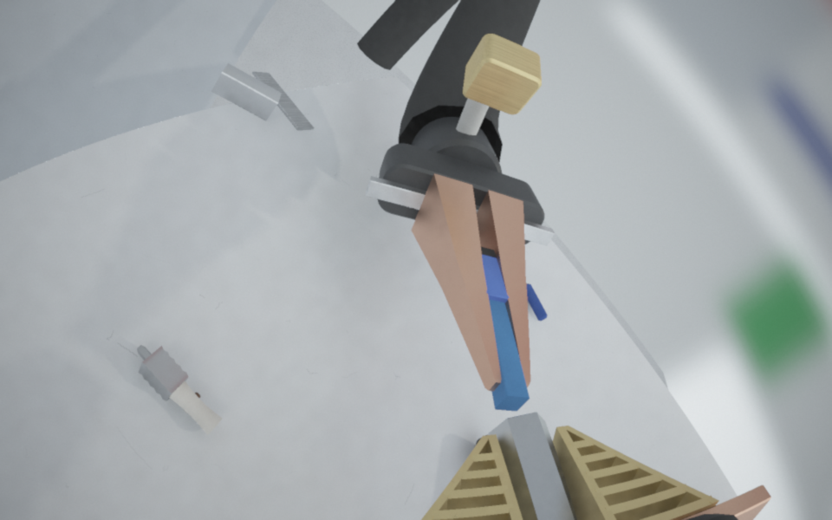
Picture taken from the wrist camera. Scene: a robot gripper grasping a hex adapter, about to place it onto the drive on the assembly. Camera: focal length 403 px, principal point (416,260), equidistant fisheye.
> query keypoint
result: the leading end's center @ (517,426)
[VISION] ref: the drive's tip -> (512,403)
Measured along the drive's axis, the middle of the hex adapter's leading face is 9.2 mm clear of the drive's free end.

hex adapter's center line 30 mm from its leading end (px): (542,508)
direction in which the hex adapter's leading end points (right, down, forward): [-0.15, -0.64, 0.76]
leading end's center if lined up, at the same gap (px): (517,426)
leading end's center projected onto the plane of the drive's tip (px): (512,403)

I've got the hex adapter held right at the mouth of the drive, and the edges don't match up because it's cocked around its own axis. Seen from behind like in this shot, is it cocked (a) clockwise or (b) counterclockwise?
b

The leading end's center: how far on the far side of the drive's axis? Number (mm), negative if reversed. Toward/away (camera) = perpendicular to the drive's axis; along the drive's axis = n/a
0

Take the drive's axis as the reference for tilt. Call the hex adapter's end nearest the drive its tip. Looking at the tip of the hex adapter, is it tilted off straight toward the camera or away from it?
Toward

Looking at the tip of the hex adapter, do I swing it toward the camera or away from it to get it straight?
Away
